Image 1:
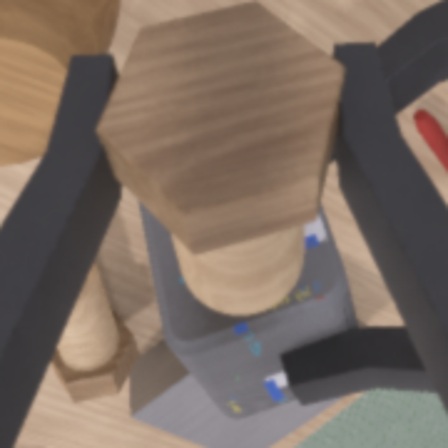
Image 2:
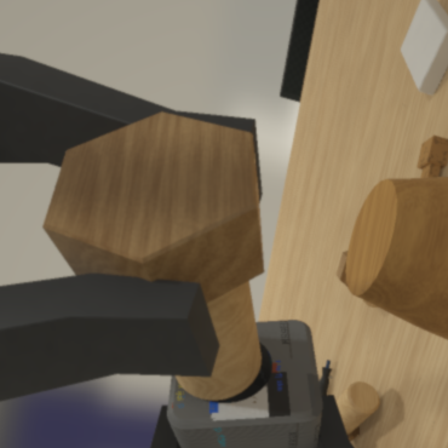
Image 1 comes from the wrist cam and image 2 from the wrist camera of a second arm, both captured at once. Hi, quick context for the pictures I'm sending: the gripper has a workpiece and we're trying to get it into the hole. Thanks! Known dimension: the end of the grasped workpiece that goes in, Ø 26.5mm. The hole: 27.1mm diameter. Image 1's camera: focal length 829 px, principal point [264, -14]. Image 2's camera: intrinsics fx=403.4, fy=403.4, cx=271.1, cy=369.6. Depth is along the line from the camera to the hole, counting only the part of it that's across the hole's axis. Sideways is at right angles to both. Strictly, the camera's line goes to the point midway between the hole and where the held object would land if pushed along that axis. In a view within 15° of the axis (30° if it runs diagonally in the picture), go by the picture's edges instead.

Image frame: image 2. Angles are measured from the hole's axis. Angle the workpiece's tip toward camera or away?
toward
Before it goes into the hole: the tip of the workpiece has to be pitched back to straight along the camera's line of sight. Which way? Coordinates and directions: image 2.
Toward the lens
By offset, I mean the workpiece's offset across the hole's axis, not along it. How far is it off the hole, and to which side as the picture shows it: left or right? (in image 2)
2.9 mm to the left
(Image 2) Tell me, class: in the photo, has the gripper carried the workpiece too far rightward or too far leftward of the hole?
It has carried it too far leftward.
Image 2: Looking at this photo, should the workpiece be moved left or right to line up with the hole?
It should be moved right.
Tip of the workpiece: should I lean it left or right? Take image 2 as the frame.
Left.
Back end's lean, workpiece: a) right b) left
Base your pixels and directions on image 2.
b
